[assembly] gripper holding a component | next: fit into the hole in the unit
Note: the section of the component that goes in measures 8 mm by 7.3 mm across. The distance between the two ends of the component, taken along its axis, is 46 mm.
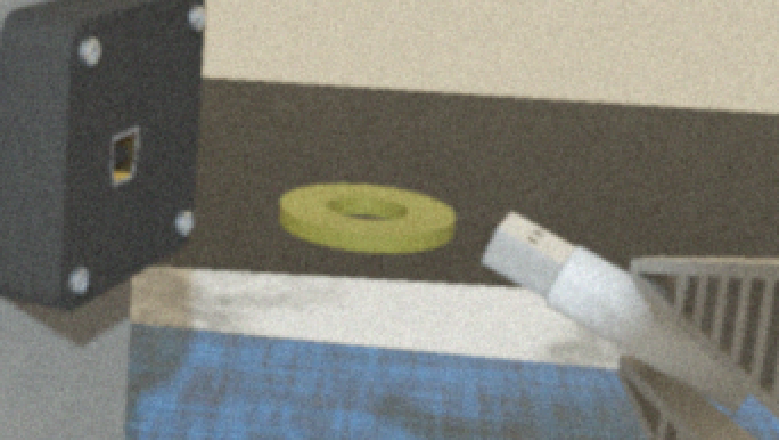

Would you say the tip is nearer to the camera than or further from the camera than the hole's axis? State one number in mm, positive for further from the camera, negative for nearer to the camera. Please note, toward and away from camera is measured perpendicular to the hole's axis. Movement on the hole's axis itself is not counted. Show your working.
Tip at [495, 237], hole at [124, 157]
Gap along the axis ≈ 69.6 mm
Pushed straight in, it lands at [112, 165]
Its miss has a component of 9.7 px nearer to the camera
Scale that way ≈ 2.51 px/mm
Offset = 9.7 / 2.51 = 3.9 mm
Final answer: -3.9

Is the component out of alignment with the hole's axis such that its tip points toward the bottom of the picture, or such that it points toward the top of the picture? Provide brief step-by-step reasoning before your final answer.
Tip at [495, 237]
30 mm back along its center line: [661, 332]
If it were straight, that would be at [681, 272]
The difference has a component of 62.9 px toward the bottom of the picture
At about 6.42 px/mm, that's 62.9 / 6.42 = 9.8 mm
Its rear end leans asin(9.8 / 30) = 19° that way, so its tip points toward the top of the picture
Final answer: up

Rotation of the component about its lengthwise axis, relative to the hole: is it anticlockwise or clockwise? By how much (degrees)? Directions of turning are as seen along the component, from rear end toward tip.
anticlockwise, 4°

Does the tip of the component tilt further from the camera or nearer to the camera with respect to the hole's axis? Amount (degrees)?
nearer, 7°
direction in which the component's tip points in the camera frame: [-0.84, -0.49, 0.22]
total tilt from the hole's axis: 20°
